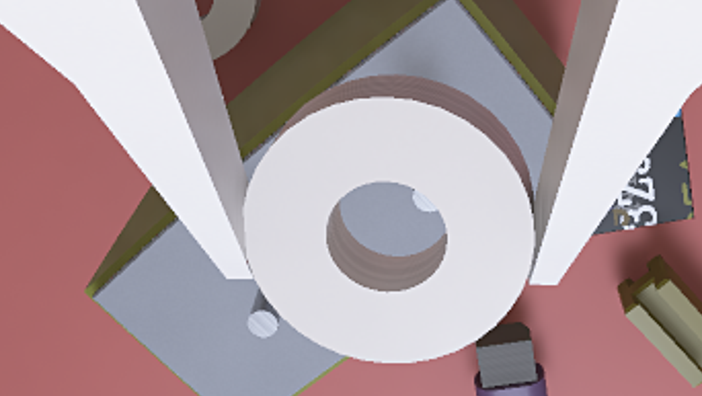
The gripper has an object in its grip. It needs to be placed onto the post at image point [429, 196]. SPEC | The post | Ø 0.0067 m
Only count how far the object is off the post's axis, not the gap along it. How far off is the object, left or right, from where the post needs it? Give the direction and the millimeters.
5.9 mm left

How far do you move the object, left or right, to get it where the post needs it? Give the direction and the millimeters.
5.9 mm right

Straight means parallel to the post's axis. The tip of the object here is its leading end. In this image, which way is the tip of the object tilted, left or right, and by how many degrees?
Right, 4 degrees

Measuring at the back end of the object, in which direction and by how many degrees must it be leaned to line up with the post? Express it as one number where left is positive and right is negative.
-4°

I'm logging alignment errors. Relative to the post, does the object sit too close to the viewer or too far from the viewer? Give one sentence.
It sits too close to the viewer.
